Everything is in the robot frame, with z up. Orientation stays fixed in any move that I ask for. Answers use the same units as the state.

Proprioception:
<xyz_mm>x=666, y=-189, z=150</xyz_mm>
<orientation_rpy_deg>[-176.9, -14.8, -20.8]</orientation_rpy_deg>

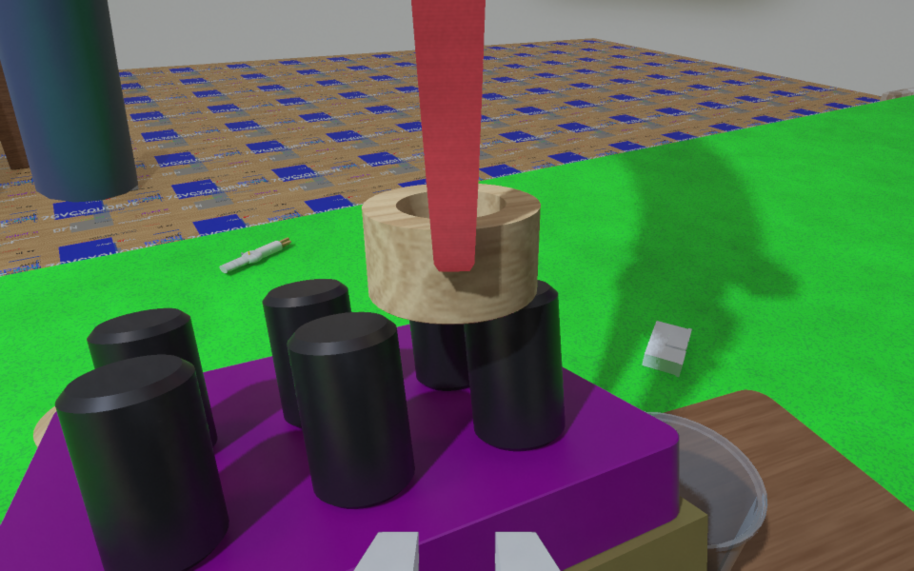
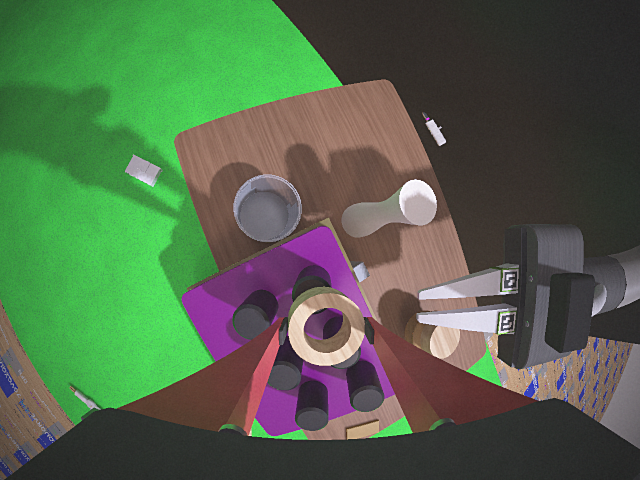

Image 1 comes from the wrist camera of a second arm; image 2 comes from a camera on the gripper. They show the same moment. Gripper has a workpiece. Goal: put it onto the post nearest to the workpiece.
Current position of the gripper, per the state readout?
x=666, y=-189, z=150
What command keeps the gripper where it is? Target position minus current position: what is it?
x=0, y=0, z=0
